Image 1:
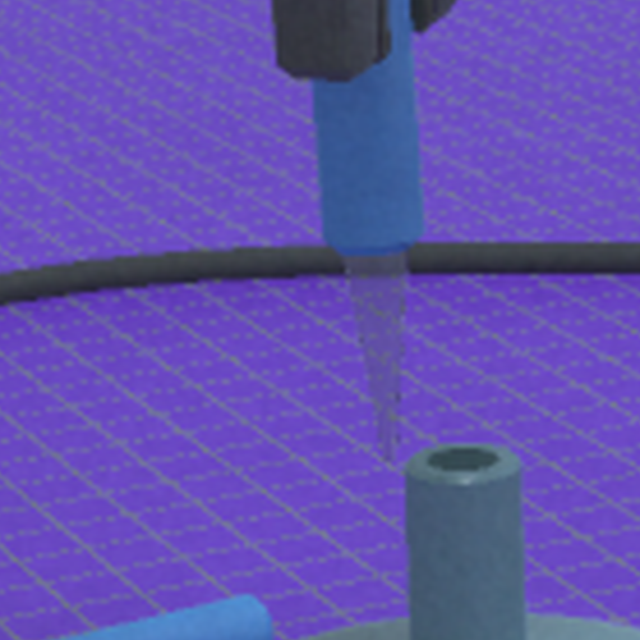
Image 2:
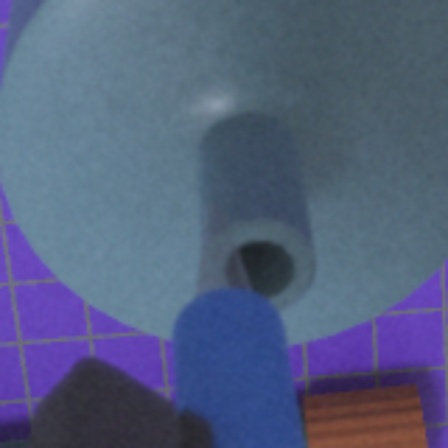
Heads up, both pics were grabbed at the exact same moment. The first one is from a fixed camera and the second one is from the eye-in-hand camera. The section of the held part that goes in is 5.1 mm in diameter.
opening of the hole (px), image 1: (462, 459)
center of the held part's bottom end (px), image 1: (389, 459)
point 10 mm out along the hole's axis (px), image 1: (458, 335)
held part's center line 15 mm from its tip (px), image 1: (376, 269)
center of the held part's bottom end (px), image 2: (213, 206)
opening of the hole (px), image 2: (259, 270)
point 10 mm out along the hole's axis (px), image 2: (266, 344)
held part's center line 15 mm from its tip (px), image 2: (225, 314)
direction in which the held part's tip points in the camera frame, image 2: [-0.02, -0.39, 0.92]
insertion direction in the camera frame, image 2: [0.01, -0.41, 0.91]
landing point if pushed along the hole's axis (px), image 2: (212, 192)
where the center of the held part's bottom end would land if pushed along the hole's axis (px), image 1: (390, 487)
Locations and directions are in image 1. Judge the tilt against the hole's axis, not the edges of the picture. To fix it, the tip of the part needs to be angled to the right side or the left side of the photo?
It needs to be angled to the left side.
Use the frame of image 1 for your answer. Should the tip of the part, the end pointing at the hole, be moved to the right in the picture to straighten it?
No
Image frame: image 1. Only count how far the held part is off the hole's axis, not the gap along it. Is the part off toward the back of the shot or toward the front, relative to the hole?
Toward the front
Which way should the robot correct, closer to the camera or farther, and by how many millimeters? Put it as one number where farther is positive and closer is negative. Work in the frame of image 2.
+7.5 mm
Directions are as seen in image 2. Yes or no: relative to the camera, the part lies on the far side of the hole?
No
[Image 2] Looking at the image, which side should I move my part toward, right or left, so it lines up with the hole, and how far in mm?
Right, 3.2 mm
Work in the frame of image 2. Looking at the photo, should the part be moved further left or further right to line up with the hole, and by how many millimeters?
Further right, 3.2 mm
